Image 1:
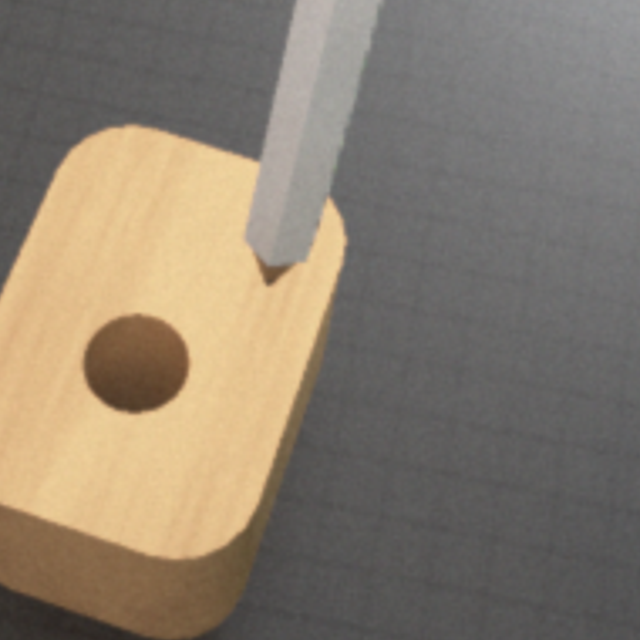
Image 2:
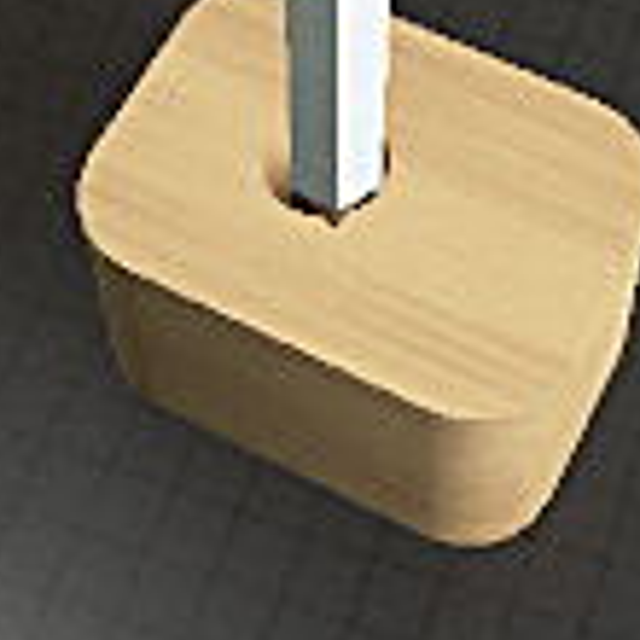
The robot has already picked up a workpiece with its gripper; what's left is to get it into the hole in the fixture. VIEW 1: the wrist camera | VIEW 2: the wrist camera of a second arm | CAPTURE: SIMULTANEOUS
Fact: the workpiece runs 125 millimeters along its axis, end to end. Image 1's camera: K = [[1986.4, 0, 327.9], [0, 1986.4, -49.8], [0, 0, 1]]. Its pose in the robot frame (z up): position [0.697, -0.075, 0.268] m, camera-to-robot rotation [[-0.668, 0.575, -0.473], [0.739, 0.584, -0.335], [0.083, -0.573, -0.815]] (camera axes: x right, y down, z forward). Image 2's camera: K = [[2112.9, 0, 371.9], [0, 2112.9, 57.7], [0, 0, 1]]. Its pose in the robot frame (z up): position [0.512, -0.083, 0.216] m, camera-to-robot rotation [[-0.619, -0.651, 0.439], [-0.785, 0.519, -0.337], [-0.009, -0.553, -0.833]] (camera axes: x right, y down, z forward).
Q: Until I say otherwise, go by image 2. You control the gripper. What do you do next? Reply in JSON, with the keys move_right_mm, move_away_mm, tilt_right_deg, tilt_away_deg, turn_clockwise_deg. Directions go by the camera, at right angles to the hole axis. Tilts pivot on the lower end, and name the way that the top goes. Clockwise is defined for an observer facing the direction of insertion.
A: {"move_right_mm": -0.7, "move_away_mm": 18.1, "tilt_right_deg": -1, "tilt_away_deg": 4, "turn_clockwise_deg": 0}
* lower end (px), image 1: (268, 283)
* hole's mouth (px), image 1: (136, 363)
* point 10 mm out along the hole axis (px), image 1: (136, 333)
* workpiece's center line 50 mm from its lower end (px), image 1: (319, 81)
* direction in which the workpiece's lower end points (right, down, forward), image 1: [-0.14, 0.60, 0.79]
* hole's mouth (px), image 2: (325, 160)
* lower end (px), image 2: (334, 223)
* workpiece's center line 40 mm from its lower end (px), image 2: (335, 29)
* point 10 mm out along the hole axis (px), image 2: (322, 114)
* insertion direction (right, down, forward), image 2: [0.01, 0.55, 0.83]
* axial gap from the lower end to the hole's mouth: 17.4 mm
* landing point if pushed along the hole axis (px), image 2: (338, 299)
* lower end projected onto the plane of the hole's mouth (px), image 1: (261, 336)

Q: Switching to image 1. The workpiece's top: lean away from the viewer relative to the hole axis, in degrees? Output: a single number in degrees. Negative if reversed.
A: 2.3

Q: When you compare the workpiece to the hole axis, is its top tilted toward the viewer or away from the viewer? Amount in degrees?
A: away, 2.3°
